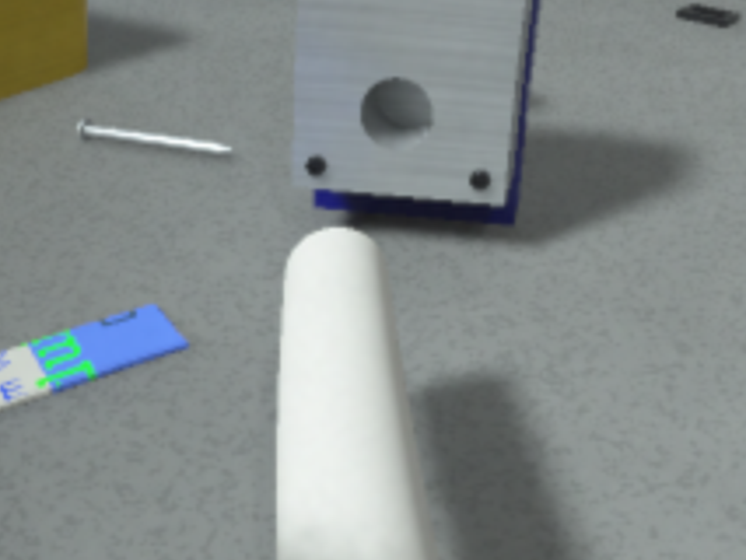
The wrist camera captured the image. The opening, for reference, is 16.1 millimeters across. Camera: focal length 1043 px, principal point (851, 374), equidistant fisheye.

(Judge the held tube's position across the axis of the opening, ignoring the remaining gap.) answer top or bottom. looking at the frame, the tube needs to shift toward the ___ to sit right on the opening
top
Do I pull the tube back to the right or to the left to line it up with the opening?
left
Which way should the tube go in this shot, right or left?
It should go left.
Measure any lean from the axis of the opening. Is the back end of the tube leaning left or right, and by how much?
Right, 15°
